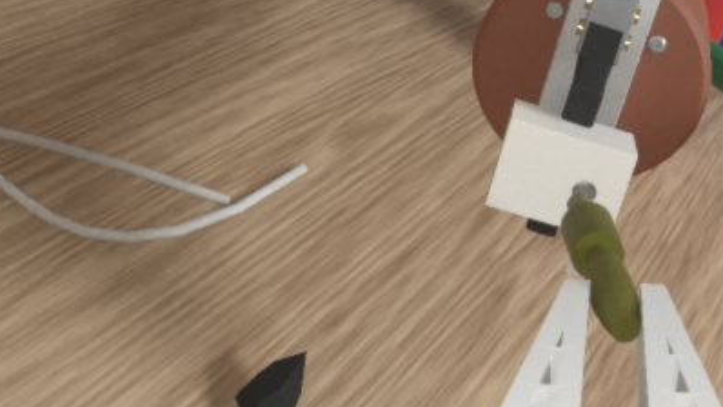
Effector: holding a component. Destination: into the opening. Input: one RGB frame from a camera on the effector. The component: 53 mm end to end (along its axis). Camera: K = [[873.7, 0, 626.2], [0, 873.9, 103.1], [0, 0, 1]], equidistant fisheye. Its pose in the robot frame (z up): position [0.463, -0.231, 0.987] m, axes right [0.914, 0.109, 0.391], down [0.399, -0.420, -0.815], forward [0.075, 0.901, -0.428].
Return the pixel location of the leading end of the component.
(578, 203)
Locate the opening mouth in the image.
(584, 192)
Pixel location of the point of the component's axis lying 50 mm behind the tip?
(622, 320)
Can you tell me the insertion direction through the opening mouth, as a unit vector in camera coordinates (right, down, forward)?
[-0.07, -0.27, 0.96]
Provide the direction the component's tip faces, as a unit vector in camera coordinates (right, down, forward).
[-0.19, -0.28, 0.94]
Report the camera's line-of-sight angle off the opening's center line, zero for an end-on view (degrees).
21.4°
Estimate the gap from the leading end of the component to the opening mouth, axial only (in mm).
7.5 mm
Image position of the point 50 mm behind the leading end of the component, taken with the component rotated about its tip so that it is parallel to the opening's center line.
(582, 316)
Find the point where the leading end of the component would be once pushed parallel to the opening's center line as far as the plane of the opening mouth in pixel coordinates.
(577, 191)
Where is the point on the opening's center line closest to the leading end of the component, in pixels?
(584, 205)
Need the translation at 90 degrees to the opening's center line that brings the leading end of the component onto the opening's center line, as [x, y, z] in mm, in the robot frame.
[1.4, 0.2, 0.2]
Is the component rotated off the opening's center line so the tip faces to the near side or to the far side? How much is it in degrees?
Near side, 1.4°
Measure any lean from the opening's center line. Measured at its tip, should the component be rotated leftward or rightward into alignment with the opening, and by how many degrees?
Rightward, 7.5°
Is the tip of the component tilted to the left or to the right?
The tip is tilted to the left.
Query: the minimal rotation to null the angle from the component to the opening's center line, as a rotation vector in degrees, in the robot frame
[2, -1, -7]
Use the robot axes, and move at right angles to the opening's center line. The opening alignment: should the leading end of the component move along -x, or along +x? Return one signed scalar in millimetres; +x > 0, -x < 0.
1.4
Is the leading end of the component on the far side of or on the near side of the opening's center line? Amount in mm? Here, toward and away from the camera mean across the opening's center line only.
Near side, 0.4 mm
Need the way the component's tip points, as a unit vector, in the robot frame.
[-0.22, 0.94, -0.25]
